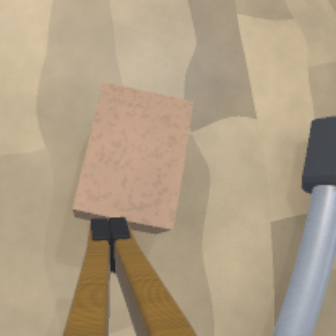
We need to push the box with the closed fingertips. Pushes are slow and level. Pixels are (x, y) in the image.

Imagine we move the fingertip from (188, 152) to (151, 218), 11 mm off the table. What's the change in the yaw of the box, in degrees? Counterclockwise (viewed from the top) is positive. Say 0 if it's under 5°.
-13
